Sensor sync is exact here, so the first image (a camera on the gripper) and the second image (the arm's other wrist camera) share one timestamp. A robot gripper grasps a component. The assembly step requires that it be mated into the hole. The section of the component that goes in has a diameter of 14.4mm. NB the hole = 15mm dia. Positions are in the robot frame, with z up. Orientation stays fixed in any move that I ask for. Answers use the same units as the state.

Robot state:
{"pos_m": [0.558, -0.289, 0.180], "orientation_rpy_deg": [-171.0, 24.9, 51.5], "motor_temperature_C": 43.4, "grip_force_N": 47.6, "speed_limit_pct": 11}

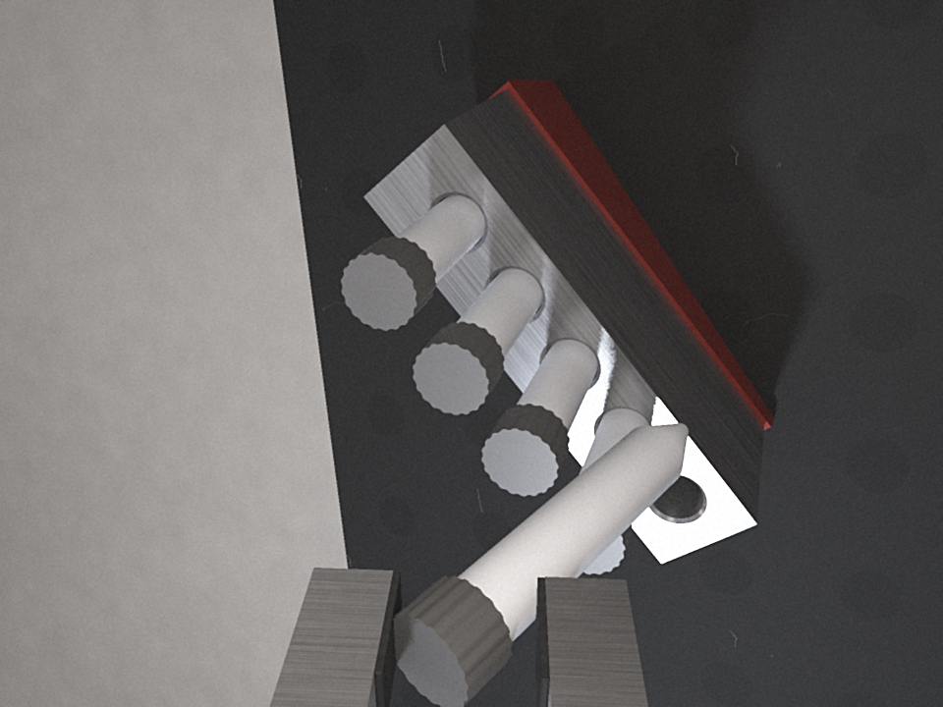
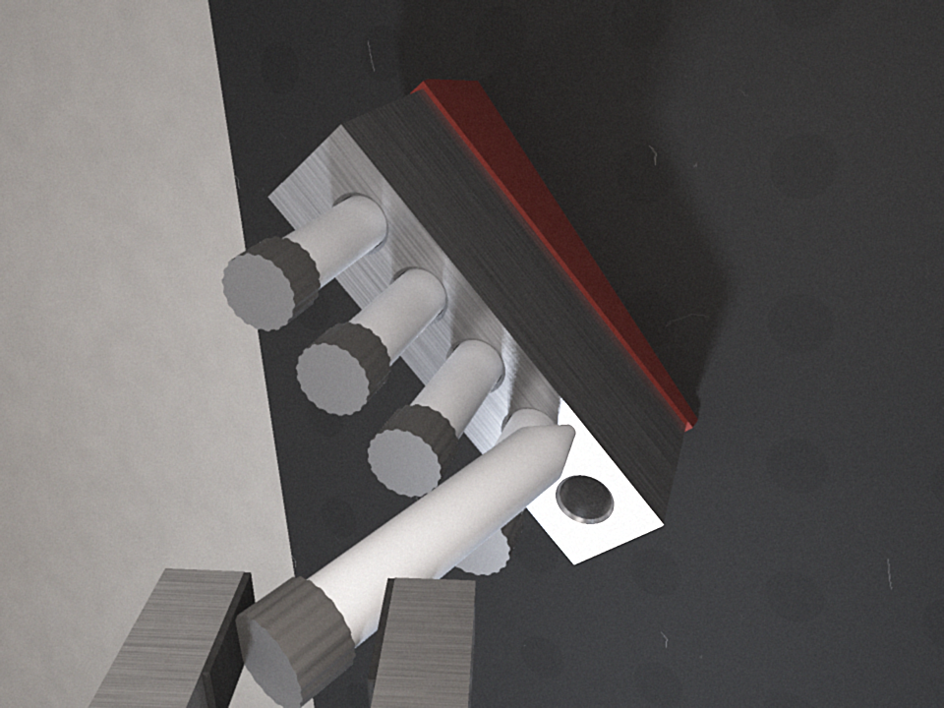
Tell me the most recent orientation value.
[-171.0, 24.9, 51.5]
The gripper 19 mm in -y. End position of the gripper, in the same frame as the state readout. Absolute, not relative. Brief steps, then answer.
Now at [0.558, -0.289, 0.180]
Move by [0.000, -0.019, 0.000]
x: 0.558 + 0.000 = 0.558
y: -0.289 - 0.019 = -0.308
z: 0.180 + 0.000 = 0.180
Answer: [0.558, -0.308, 0.180]
